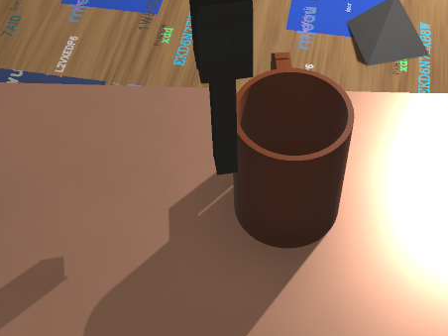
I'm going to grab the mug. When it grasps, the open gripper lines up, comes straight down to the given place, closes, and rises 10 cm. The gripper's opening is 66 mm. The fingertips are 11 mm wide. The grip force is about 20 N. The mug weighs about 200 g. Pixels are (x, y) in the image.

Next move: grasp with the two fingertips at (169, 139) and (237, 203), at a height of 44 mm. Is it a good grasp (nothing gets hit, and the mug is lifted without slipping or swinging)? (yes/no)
no
